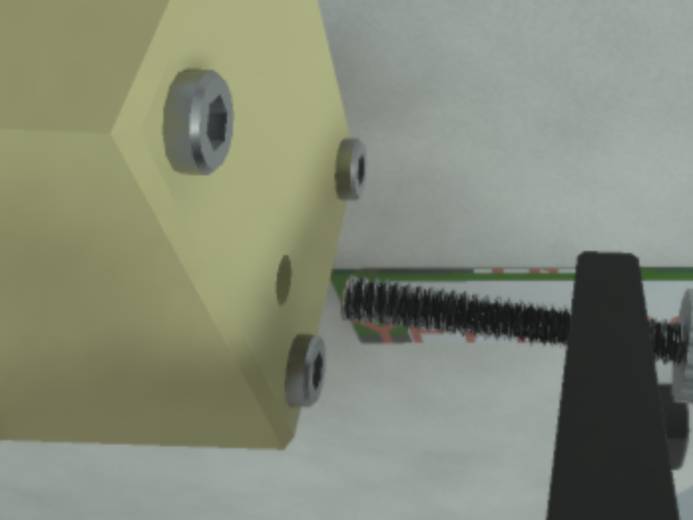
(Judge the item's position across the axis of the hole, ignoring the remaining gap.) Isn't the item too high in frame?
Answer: No
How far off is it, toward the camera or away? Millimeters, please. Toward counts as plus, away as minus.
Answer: +2 mm
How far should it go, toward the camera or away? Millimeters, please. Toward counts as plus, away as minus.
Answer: -2 mm
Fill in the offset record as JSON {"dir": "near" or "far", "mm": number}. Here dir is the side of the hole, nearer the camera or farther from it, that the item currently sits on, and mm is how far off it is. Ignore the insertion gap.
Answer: {"dir": "near", "mm": 2}
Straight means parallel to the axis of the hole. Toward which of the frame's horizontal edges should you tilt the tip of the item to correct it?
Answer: Toward the bottom edge
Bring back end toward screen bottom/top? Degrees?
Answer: Toward screen top, 6°
